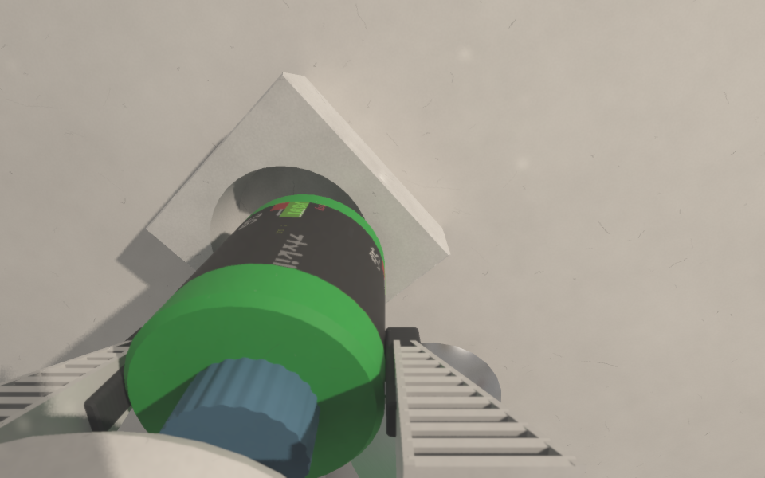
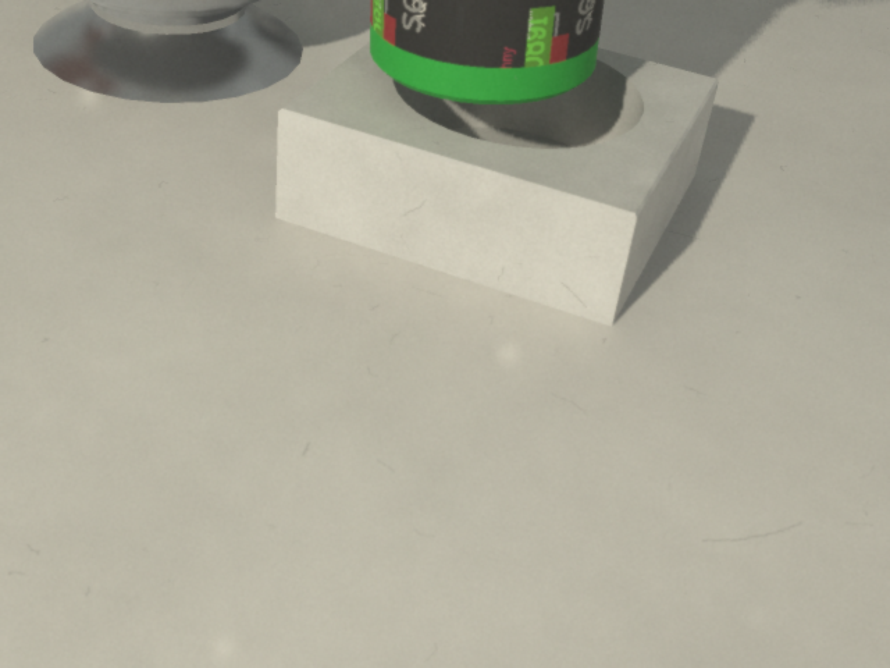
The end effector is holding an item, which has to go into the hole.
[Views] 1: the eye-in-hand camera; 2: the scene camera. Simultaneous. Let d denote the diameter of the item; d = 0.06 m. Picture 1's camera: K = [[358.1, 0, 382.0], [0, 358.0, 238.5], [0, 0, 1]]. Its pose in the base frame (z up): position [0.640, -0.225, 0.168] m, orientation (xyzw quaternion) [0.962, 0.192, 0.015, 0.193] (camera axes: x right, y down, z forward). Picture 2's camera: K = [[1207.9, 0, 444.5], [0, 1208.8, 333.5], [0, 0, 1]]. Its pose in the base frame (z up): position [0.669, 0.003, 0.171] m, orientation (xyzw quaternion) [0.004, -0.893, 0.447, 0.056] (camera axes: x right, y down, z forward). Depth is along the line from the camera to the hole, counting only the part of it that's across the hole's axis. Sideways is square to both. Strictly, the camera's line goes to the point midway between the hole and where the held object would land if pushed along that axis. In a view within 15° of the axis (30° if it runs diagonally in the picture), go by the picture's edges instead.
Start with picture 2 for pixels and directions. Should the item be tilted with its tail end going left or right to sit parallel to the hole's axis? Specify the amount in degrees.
3° right

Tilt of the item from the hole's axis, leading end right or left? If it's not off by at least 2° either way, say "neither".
right

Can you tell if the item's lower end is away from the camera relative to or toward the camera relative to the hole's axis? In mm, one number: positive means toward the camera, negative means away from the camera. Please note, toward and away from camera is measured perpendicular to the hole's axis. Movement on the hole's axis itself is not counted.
+1.5

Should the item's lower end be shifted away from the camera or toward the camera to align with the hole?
away

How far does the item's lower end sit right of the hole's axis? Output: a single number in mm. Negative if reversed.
-10.7

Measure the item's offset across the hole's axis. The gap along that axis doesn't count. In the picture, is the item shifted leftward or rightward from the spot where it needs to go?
It's shifted leftward.
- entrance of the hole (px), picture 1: [290, 247]
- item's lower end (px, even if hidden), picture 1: [311, 263]
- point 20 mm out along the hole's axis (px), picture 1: [275, 268]
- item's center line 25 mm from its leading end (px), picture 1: [297, 298]
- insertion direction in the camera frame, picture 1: [0.05, -0.38, 0.93]
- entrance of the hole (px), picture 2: [518, 87]
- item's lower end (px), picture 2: [482, 59]
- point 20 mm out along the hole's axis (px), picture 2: [529, 17]
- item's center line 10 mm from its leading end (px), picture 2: [485, 23]
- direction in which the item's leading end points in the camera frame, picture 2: [-0.05, 0.81, 0.58]
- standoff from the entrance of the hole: 7.4 mm
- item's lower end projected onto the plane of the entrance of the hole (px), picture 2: [479, 84]
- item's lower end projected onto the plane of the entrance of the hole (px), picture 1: [315, 256]

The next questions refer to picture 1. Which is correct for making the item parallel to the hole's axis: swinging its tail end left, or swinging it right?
left
